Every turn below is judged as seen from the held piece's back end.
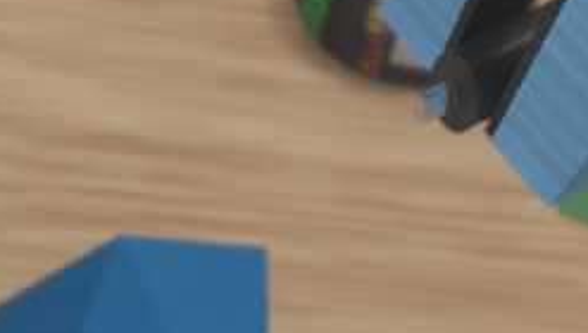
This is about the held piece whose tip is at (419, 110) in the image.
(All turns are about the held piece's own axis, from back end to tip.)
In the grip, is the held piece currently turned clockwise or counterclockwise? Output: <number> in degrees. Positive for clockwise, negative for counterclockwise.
17
